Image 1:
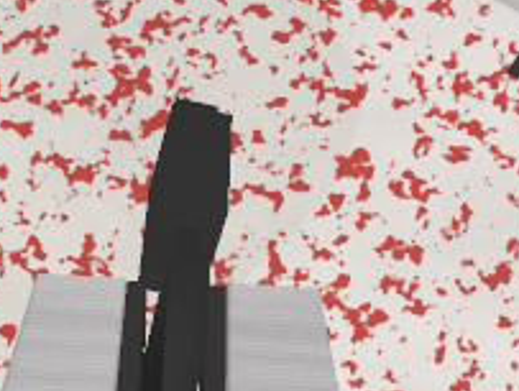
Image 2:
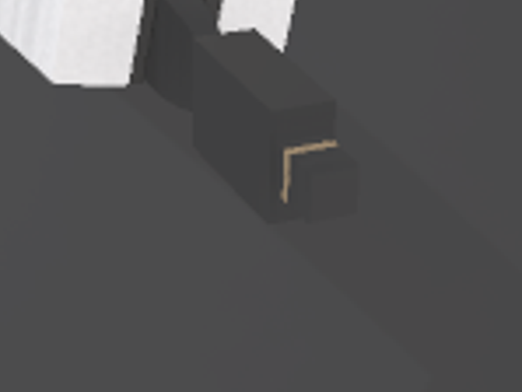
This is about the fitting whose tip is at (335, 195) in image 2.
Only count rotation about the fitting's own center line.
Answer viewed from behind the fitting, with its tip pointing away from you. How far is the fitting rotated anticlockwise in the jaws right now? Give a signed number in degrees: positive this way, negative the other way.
-11

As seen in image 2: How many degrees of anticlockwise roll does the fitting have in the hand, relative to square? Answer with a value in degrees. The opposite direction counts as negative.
11

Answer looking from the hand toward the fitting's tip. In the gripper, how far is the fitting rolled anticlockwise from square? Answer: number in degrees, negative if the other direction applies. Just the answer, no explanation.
-11
